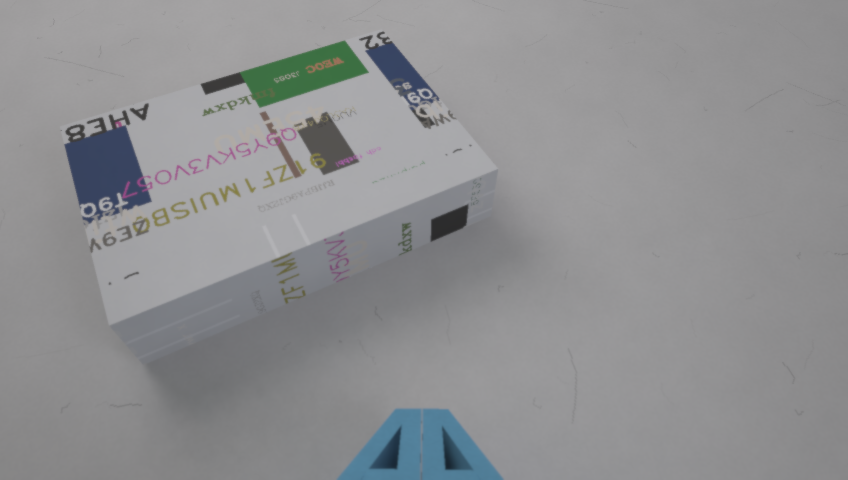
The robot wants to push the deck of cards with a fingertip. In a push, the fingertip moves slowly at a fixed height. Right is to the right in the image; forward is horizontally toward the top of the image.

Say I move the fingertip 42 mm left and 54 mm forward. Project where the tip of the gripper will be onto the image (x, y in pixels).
(241, 216)

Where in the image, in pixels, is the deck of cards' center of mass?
(280, 172)

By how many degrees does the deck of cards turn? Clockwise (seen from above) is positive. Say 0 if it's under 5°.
23

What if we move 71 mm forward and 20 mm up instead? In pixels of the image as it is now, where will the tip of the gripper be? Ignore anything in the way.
(422, 102)
